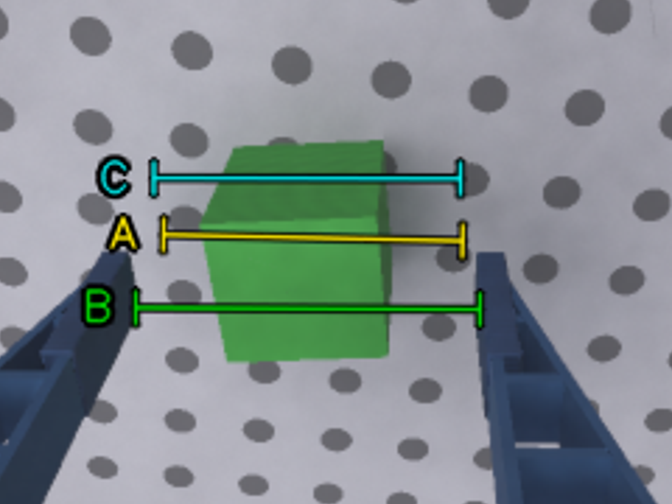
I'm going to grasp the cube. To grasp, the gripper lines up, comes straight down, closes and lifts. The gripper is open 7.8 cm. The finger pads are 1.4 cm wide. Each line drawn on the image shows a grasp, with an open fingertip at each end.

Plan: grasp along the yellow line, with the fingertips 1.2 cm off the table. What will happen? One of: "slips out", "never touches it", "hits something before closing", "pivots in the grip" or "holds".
holds
